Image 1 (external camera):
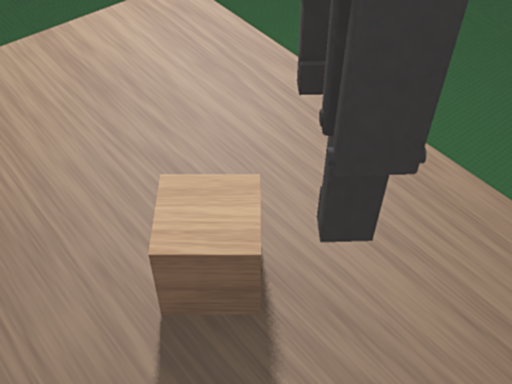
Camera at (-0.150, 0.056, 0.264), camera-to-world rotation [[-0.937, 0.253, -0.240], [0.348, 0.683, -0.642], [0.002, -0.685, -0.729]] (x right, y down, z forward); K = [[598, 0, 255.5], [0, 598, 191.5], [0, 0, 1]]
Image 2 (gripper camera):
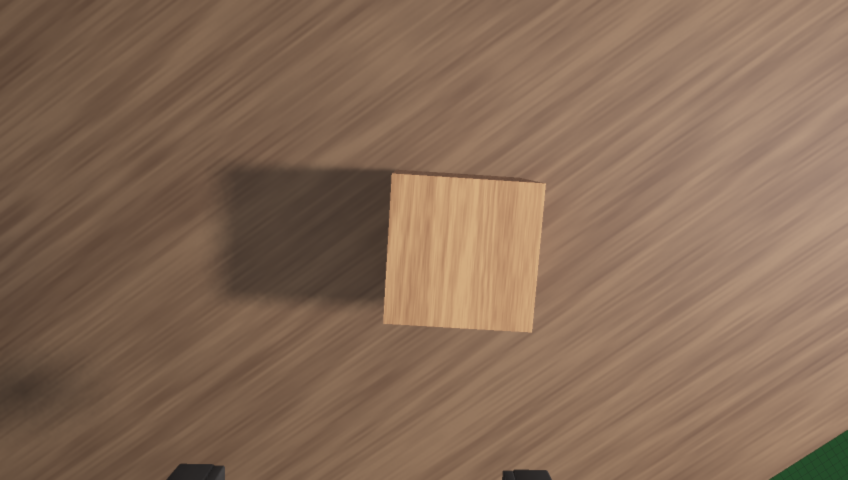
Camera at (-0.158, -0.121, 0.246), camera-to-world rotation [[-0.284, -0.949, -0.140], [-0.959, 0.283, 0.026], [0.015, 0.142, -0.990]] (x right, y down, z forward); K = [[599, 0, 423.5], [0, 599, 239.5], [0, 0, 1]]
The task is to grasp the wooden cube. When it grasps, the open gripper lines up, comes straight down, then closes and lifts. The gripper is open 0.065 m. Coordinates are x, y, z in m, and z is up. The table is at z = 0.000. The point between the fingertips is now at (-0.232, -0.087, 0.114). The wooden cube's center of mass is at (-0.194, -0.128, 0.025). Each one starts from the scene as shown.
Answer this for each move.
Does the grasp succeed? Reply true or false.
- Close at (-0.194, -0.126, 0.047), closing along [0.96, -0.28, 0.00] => true
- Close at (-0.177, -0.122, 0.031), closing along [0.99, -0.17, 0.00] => false
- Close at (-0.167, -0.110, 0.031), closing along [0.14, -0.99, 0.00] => false
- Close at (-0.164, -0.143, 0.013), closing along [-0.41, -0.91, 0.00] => false
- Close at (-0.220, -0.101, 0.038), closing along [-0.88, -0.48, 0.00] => false
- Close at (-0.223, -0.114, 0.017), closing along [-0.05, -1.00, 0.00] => false
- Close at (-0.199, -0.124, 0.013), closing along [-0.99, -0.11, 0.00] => false
